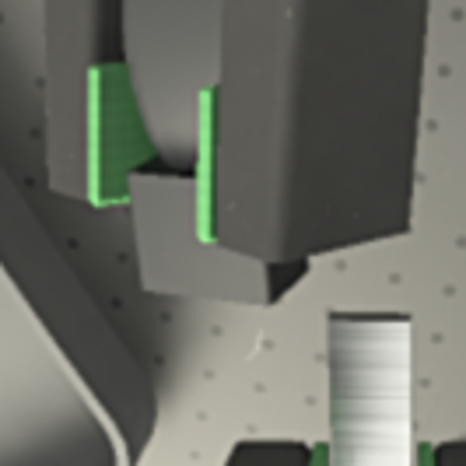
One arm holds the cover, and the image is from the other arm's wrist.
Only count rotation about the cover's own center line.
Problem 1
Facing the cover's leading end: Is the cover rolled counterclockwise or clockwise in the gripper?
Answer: Clockwise

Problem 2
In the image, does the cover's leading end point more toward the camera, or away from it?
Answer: Away
